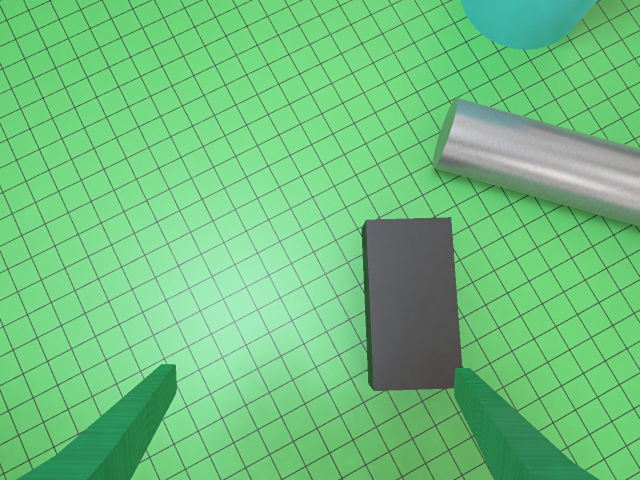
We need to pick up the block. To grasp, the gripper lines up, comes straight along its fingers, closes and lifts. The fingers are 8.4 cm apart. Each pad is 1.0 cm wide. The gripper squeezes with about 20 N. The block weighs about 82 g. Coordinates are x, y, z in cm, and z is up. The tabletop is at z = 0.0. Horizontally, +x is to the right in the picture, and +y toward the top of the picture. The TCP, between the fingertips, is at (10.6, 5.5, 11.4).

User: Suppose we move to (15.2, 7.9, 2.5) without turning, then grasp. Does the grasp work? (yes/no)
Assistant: yes

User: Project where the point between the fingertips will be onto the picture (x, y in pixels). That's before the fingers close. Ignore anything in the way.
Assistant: (410, 307)

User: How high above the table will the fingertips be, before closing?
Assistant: 2.5 cm
